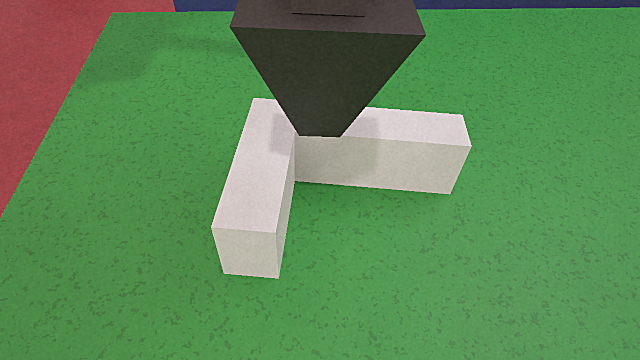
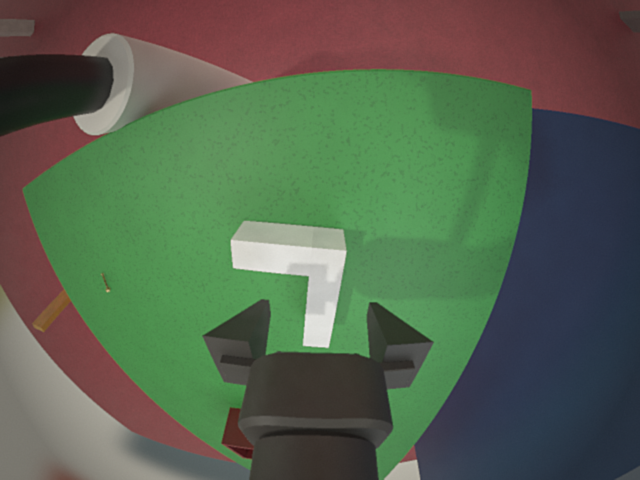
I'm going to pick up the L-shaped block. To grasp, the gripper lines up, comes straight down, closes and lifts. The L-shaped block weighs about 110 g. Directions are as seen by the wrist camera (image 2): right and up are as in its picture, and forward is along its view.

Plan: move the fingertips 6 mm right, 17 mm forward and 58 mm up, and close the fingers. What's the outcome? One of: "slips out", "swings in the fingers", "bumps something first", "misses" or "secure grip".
bumps something first
